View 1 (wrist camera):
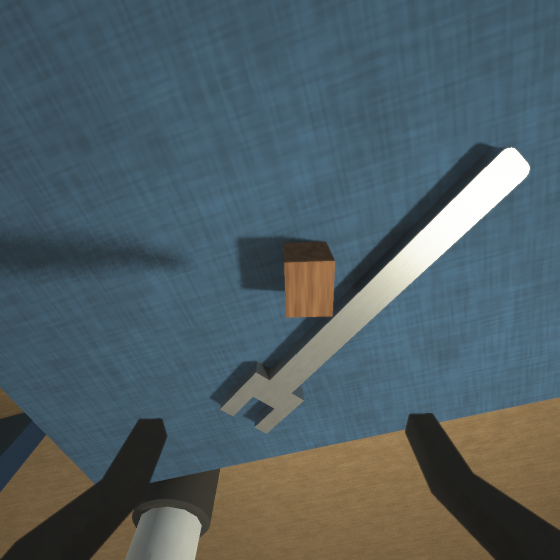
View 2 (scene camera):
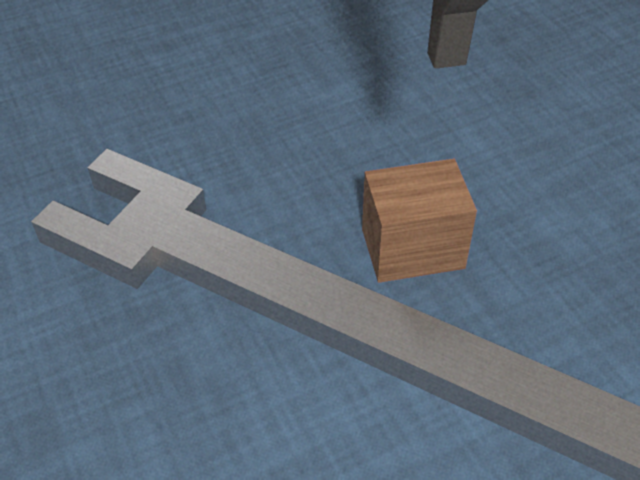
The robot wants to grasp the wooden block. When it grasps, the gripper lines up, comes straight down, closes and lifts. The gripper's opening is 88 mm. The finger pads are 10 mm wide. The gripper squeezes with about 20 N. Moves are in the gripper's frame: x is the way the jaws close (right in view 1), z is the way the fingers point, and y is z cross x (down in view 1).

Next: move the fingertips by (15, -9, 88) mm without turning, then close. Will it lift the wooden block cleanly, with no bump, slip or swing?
No

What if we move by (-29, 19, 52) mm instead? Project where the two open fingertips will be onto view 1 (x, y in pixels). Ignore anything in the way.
(152, 369) and (311, 366)

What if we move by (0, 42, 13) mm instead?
(192, 465) and (381, 461)

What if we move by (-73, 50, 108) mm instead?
(132, 350) and (246, 348)

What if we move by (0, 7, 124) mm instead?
(224, 289) and (340, 286)
